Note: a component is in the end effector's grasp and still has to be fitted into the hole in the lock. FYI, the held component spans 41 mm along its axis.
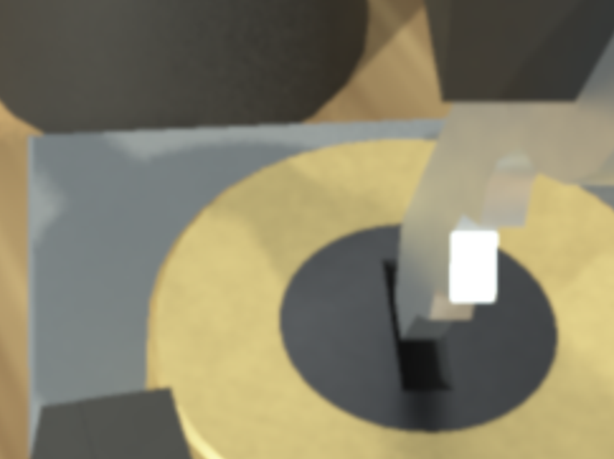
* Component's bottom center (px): (417, 318)
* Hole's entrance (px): (416, 324)
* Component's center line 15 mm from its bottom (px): (501, 147)
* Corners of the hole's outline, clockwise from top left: (381, 261), (431, 259), (453, 391), (401, 392)
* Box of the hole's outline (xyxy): [381, 259, 453, 392]
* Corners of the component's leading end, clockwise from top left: (395, 297), (433, 297), (440, 338), (401, 338)
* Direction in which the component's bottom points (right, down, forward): [0.00, 0.46, 0.89]
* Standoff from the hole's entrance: 0.000 m
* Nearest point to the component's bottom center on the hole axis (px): (417, 319)
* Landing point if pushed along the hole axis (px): (416, 323)
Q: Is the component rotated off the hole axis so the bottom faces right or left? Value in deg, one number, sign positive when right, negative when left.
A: -8.0
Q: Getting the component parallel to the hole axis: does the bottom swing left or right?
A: Right
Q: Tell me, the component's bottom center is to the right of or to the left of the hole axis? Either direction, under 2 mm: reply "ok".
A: ok
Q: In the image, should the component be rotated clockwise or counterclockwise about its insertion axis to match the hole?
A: clockwise
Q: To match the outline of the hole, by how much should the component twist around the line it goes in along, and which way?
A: Clockwise, 2.1°.
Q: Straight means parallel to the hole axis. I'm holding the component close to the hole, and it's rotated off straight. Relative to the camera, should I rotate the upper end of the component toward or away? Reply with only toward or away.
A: away
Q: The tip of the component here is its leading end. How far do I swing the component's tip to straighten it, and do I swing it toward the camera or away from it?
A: 6.0°, toward the camera
